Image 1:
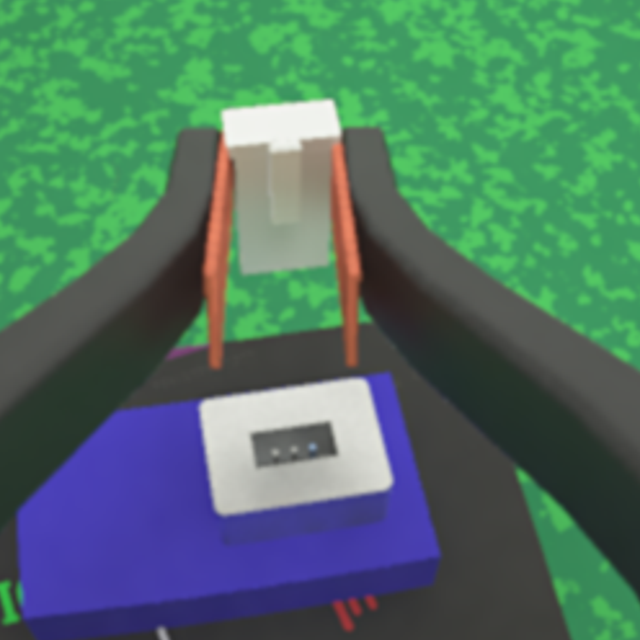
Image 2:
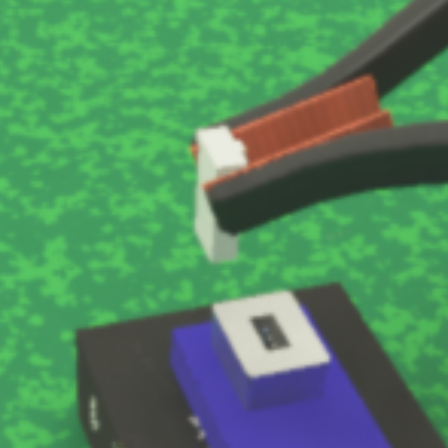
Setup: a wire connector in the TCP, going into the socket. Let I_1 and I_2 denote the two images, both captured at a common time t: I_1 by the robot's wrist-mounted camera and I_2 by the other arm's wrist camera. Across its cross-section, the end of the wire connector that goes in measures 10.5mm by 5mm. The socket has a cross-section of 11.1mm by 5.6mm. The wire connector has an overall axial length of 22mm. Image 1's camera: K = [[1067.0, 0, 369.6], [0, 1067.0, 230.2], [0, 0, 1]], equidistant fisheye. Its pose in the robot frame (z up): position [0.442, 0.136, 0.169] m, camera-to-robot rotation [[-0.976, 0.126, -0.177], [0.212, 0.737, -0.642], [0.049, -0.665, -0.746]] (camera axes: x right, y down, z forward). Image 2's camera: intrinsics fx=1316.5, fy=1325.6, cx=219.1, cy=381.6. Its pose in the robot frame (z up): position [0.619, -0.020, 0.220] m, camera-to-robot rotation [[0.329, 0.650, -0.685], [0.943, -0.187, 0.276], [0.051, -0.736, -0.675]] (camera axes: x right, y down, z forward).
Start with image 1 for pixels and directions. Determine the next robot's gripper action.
Move the wire connector 0.9 mm right and 12.7 mm toward the camera. Then slide it straight in.

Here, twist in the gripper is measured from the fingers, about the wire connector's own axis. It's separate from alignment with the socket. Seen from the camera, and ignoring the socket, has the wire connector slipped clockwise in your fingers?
No
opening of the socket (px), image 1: (293, 444)
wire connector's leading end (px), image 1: (282, 255)
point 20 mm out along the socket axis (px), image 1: (292, 358)
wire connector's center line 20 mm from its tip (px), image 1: (280, 135)
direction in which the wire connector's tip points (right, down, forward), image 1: [-0.05, 0.66, 0.75]
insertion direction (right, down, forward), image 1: [-0.05, 0.66, 0.75]
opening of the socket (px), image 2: (269, 332)
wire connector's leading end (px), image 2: (215, 245)
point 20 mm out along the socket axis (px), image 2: (277, 253)
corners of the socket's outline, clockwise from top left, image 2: (247, 317), (272, 313), (292, 347), (266, 352)
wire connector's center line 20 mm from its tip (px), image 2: (221, 155)
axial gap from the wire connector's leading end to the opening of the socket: 23.6 mm
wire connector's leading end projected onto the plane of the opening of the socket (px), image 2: (209, 340)
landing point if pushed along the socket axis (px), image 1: (285, 365)
